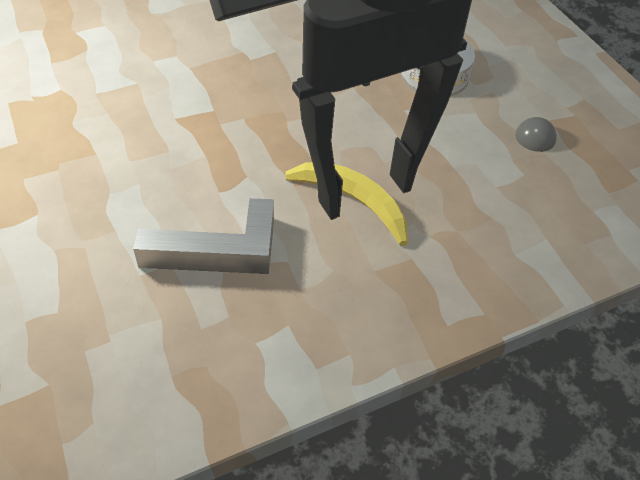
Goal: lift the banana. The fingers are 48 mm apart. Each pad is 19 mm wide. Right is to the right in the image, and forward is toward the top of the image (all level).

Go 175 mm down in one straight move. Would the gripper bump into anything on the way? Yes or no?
No
